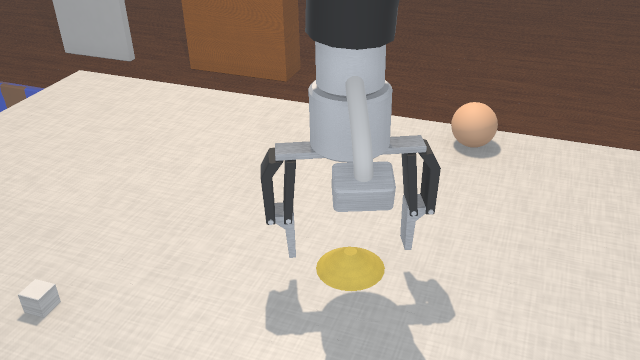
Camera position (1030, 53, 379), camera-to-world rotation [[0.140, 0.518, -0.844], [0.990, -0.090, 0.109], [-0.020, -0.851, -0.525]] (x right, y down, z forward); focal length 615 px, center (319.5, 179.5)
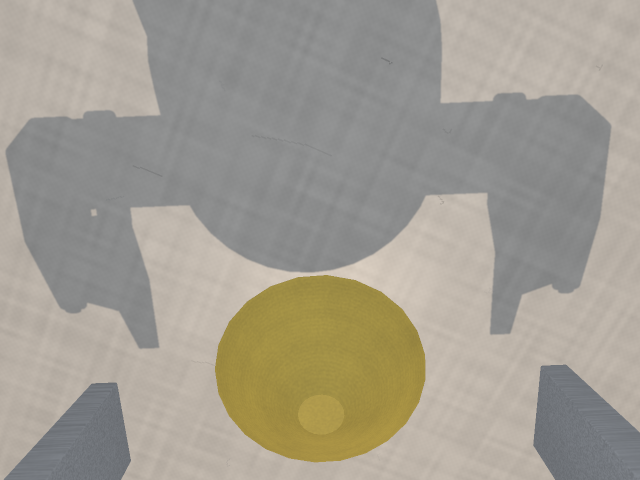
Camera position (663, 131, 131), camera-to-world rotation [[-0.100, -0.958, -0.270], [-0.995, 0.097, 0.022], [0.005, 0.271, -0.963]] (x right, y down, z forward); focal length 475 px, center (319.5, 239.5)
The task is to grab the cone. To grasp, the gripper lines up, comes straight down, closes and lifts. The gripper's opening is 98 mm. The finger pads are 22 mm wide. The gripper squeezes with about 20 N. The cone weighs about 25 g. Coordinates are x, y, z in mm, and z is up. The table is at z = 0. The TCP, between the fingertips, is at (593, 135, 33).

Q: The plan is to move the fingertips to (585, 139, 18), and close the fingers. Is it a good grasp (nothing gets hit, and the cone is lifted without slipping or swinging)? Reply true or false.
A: false
